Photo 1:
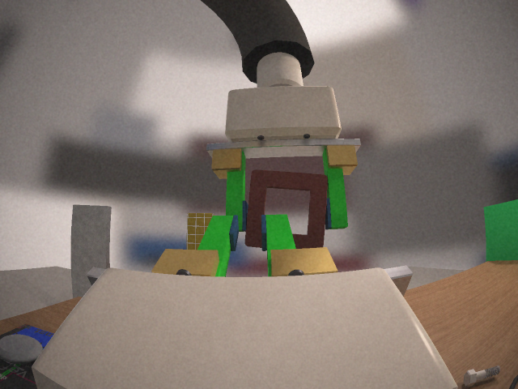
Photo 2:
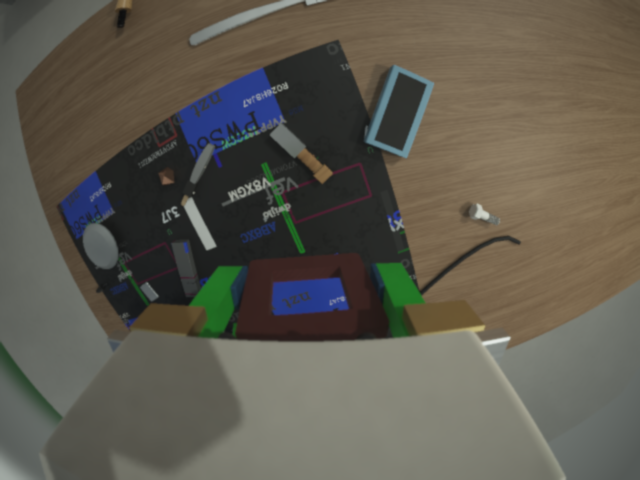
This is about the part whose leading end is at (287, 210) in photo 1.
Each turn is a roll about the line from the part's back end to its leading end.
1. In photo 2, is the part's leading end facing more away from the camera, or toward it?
away

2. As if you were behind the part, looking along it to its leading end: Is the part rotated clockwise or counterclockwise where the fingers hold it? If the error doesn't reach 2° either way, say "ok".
counterclockwise
